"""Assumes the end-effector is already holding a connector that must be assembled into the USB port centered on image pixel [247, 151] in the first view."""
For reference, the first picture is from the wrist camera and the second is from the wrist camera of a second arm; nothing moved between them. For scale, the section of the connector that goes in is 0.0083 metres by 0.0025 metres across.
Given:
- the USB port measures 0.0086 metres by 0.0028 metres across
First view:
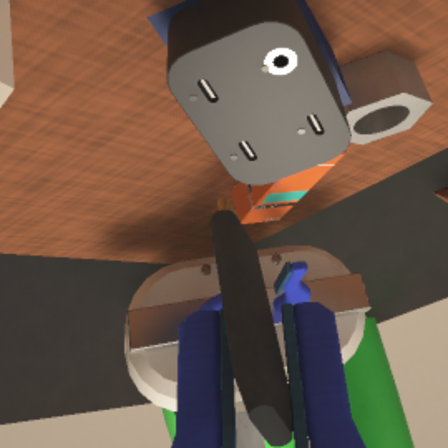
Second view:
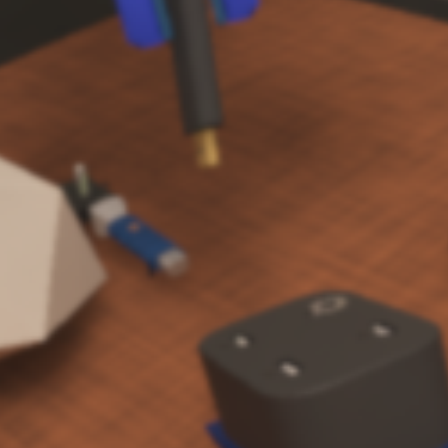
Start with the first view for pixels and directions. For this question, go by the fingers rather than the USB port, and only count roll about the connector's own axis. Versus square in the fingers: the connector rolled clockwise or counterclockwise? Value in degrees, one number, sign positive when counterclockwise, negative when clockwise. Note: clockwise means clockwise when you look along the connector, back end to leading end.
21
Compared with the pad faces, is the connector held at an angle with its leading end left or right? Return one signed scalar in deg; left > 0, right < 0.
7
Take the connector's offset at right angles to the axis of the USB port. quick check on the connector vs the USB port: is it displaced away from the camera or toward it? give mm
toward the camera, 20.4 mm
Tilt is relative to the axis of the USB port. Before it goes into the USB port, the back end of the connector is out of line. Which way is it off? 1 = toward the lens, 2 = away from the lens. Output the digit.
1
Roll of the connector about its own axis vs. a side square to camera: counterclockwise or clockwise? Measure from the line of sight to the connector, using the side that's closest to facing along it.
counterclockwise
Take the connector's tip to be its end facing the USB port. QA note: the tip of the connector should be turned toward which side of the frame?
Right
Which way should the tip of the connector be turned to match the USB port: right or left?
Right
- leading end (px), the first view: (228, 211)
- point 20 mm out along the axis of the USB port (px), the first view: (254, 209)
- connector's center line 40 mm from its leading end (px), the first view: (263, 387)
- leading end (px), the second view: (209, 166)
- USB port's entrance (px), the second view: (289, 366)
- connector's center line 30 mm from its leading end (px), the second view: (186, 14)
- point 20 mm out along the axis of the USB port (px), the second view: (261, 262)
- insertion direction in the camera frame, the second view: [0.20, 0.90, 0.38]
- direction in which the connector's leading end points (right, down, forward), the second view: [0.14, 0.97, 0.21]
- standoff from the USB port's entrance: 36.1 mm
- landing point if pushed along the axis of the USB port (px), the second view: (256, 338)
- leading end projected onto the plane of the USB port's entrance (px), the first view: (220, 96)
